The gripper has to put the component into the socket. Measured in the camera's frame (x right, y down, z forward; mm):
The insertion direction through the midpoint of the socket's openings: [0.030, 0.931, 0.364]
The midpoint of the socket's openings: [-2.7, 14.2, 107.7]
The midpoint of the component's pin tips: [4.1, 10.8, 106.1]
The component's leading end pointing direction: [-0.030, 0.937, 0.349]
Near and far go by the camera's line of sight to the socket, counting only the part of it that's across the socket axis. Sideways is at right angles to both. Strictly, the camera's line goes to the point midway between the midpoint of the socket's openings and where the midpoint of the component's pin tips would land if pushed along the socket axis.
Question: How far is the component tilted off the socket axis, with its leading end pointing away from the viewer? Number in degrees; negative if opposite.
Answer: -1
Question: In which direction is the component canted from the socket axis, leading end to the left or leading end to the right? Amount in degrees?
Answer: Left, 3 degrees
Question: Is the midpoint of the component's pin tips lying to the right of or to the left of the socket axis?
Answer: Right
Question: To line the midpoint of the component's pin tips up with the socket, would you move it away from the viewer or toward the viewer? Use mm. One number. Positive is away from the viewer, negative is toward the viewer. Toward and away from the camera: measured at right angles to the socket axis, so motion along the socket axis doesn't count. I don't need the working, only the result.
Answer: 0.3
